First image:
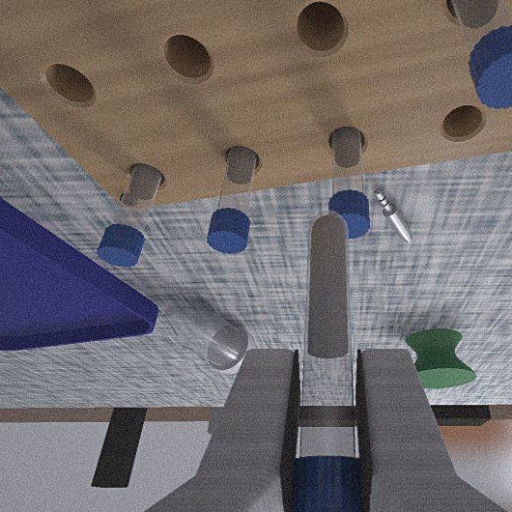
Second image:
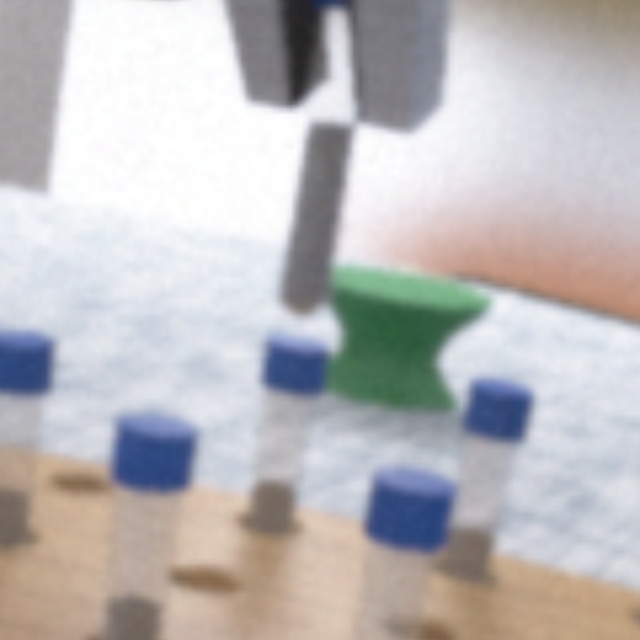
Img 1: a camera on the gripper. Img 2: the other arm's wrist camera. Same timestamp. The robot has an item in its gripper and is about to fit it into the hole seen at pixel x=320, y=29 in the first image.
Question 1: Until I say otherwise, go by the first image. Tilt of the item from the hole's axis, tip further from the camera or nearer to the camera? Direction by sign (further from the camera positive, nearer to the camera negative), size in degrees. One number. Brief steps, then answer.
Tip at x=328, y=215
50 mm back along its center line: x=327, y=483
If it were straight, that would be at x=326, y=483
The difference has a component of 0.0 px nearer to the camera
At about 0.47 px/mm, that's 0.0 / 0.47 = 0.0 mm
Its back end leans asin(0.0 / 50) = 0° that way
So: 0
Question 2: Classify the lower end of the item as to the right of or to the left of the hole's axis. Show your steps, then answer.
Tip at x=328, y=215, hole at x=320, y=29
Gap along the axis ≈ 36.4 mm
Pushed straight in, it lands at x=329, y=109
Its miss has a component of 9.8 px to the right
Scale that way ≈ 4.1 px/mm
Offset = 9.8 / 4.1 = 2.4 mm
So: right
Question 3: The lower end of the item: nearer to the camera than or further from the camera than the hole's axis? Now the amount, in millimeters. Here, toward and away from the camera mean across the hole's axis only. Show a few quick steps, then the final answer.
The first image: tip at x=328, y=215, hole at x=320, y=29
The second image: tip at x=299, y=320, hole at x=206, y=579
Let g be the gap along the axis, d the offset away from the first image's camera, and s the offset to the right in the first image
s ≈ 2.4 mm
In the first image it looks 34.3 mm out along the axis: 0.44 g + 0.9 d - 0.02 s = 34.3
In the second image it looks 40.6 mm out along the axis: 0.94 g + 0.29 d + 0.16 s = 40.6
Solving: g = 36.5 mm, d = 20.3 mm
So: 20.3 mm further
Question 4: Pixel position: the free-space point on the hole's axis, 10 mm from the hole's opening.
x=319, y=54
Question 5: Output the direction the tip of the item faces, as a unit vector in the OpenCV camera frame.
[0.00, -0.84, 0.55]
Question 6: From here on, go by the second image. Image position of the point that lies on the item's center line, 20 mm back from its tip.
x=320, y=190
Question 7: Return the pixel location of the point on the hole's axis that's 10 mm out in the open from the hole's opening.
x=216, y=514
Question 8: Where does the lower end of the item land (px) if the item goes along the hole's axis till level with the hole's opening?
x=263, y=546
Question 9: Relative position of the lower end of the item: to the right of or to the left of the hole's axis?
right
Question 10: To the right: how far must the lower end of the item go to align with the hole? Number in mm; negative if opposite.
-7.6
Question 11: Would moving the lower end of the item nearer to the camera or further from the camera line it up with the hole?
nearer
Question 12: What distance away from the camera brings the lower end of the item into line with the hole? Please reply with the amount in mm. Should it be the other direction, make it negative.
-19.0
